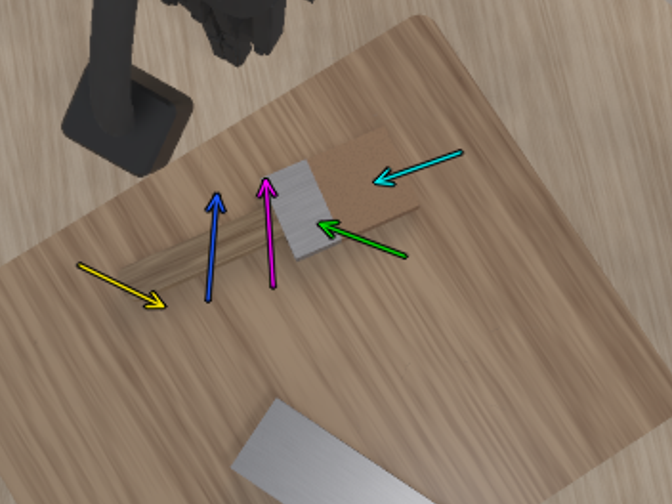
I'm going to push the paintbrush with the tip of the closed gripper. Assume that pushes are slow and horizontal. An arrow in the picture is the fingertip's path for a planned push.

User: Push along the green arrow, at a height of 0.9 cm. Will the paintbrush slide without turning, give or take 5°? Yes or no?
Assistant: No
